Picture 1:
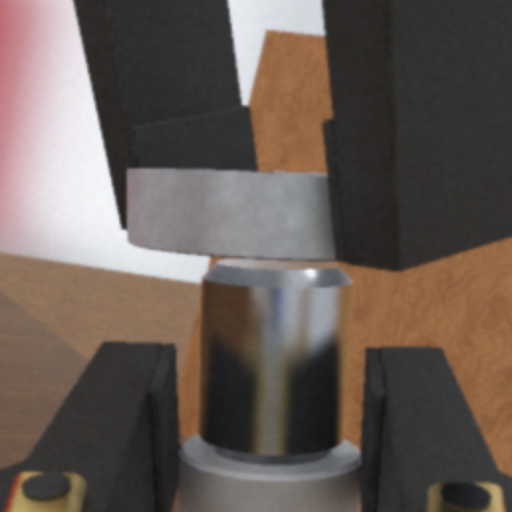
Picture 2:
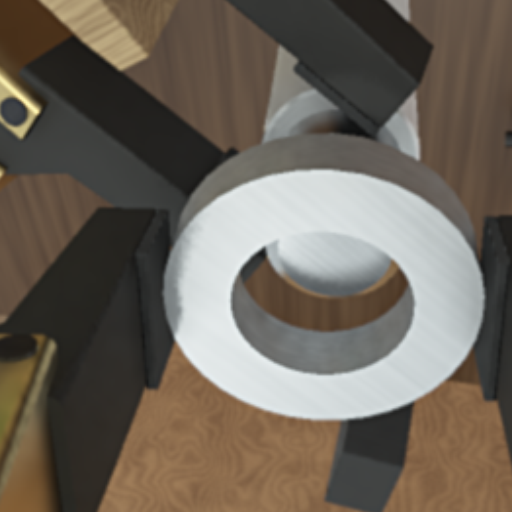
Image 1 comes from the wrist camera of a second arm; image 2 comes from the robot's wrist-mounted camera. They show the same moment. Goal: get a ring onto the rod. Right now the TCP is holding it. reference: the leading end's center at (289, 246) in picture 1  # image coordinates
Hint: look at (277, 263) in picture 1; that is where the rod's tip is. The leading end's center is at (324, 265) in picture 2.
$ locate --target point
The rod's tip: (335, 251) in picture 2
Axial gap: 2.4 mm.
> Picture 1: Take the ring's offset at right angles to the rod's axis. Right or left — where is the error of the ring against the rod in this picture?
Right
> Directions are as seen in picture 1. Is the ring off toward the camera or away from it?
toward
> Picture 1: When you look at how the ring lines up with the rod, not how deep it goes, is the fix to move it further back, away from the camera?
Yes
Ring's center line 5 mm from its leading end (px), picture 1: (290, 206)
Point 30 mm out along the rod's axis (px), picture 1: (287, 17)
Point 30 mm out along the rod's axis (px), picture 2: (327, 404)
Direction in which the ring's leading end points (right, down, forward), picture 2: [0.07, -0.62, 0.78]
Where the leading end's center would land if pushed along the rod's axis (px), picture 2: (325, 255)
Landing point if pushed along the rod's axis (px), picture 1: (288, 264)
